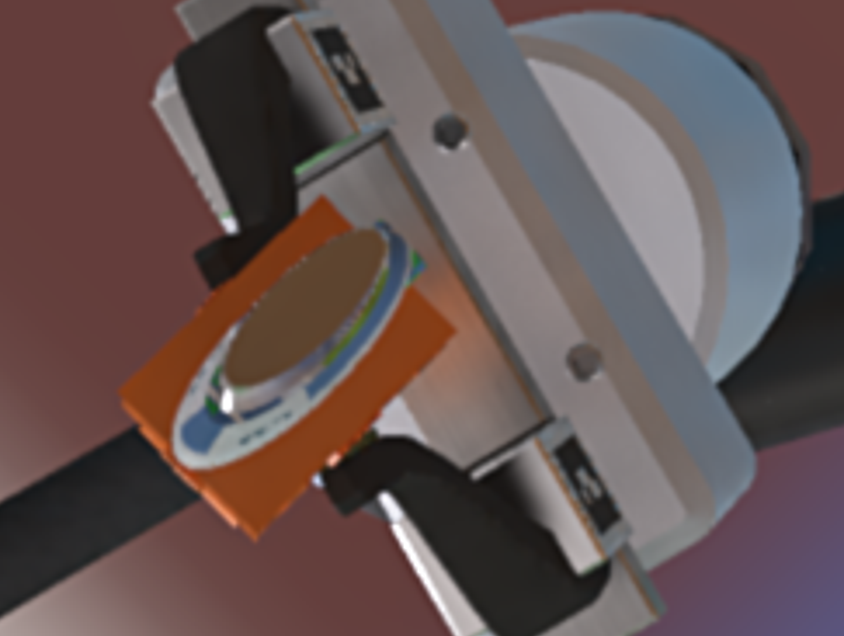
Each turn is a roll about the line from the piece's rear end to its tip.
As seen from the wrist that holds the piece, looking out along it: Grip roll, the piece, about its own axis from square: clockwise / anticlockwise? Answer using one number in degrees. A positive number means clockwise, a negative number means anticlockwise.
+14
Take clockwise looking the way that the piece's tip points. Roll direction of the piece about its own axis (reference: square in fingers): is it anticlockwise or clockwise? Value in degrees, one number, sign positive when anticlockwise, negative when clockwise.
-14
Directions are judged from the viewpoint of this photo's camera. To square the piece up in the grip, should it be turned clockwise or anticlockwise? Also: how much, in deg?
14 degrees clockwise
